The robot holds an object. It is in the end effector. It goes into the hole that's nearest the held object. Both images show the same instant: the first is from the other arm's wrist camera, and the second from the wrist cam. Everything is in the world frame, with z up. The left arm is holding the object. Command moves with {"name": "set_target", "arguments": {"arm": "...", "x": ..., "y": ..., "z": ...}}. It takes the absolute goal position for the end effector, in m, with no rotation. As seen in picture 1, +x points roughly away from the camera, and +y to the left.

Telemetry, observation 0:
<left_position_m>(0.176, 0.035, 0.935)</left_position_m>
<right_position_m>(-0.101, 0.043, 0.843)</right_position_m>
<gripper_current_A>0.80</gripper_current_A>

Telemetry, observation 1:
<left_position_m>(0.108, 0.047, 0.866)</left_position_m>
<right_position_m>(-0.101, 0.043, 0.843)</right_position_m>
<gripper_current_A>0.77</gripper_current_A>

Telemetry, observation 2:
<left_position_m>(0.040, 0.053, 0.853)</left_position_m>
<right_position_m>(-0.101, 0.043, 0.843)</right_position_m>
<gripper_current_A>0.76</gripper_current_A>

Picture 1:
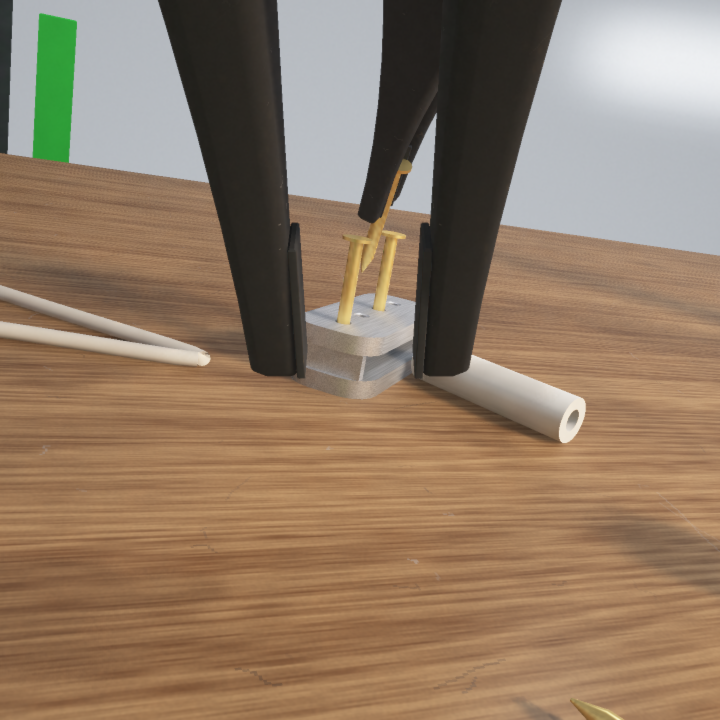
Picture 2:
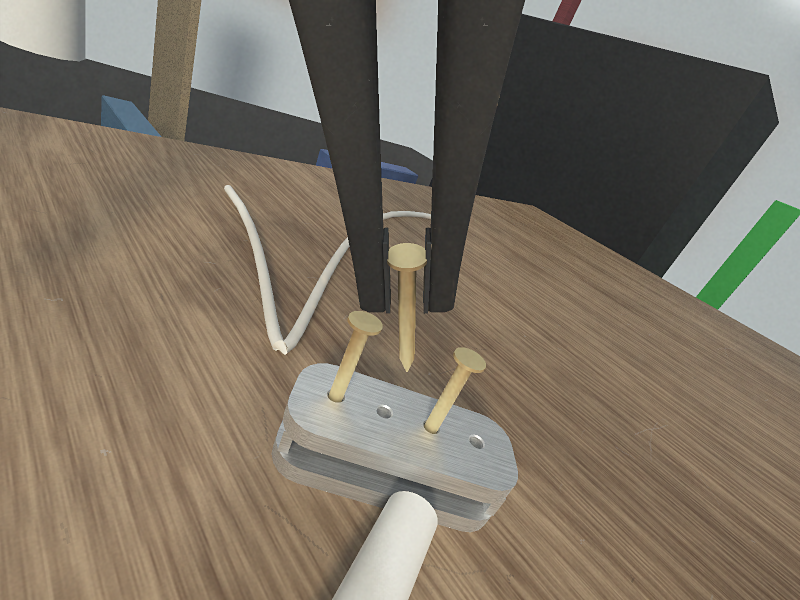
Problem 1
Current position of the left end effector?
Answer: (0.040, 0.053, 0.853)

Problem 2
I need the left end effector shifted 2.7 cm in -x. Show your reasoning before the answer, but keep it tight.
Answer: Now at (0.040, 0.053, 0.853)
Move by (-0.027, 0.000, 0.000)
x: 0.040 - 0.027 = 0.013
y: 0.053 + 0.000 = 0.053
z: 0.853 + 0.000 = 0.853
So: {"name": "set_target", "arguments": {"arm": "left", "x": 0.013, "y": 0.053, "z": 0.853}}
